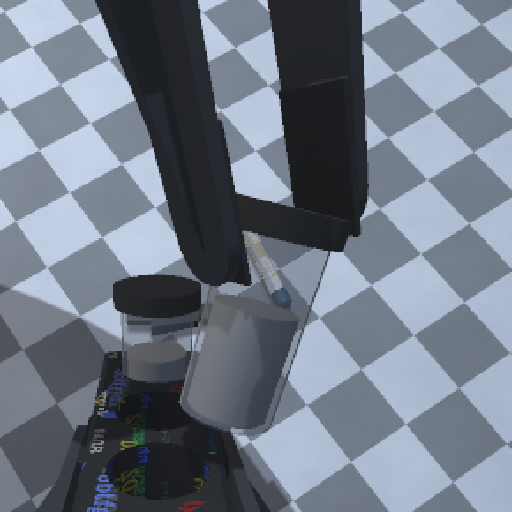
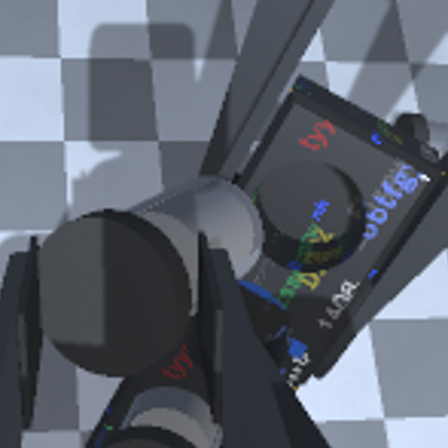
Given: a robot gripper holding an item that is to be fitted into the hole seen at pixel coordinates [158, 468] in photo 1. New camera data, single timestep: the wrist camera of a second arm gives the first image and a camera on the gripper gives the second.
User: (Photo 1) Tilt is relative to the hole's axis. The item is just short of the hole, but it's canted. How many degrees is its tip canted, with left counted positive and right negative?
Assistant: +12°
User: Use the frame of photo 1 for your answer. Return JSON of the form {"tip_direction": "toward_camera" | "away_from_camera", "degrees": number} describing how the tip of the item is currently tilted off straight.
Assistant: {"tip_direction": "toward_camera", "degrees": 5}
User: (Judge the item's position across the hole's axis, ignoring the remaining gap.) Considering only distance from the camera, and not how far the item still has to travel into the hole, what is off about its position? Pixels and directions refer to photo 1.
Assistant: It is too far from the camera
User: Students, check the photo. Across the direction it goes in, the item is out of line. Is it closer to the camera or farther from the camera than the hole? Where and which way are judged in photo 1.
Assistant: Farther
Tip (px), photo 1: x=224, y=415
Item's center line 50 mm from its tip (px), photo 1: x=285, y=213
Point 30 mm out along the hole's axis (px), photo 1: x=158, y=356
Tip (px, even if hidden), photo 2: x=212, y=229
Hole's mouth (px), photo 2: x=306, y=217
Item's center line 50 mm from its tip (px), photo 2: x=105, y=296
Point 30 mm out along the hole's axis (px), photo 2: x=296, y=261
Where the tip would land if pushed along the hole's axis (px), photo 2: x=218, y=216
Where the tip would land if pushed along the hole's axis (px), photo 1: x=222, y=447
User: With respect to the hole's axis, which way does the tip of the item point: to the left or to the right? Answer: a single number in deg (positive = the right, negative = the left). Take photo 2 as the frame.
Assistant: +13
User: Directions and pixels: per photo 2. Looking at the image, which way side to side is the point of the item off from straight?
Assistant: Right
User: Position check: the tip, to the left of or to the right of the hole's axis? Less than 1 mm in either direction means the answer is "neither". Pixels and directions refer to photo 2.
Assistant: Left
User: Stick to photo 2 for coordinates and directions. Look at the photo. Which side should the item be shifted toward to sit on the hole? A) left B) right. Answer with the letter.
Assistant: B
